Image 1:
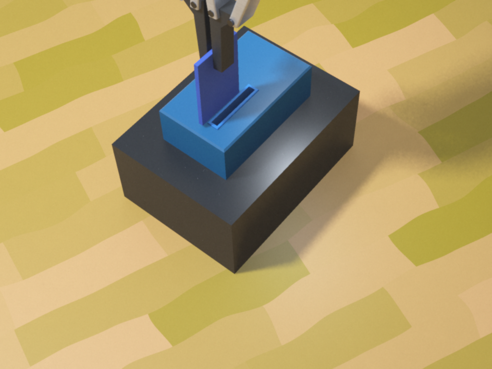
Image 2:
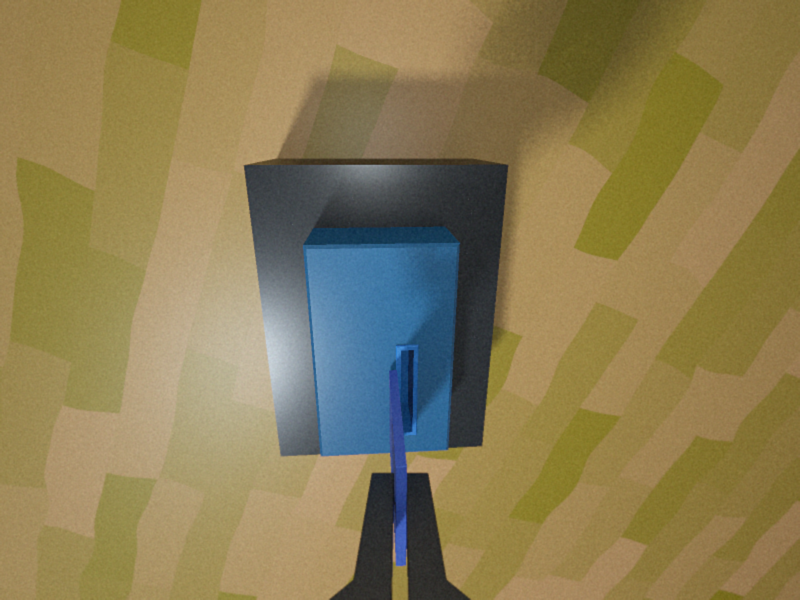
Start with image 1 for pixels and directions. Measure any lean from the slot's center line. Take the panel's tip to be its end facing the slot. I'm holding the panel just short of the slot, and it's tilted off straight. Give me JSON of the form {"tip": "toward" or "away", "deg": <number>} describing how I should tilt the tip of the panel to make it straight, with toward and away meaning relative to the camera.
{"tip": "away", "deg": 2}

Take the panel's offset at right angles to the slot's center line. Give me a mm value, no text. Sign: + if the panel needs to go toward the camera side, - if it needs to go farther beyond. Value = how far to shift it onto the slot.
-1.8

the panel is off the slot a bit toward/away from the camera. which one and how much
toward, 1.8 mm

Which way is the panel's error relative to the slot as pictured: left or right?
Left
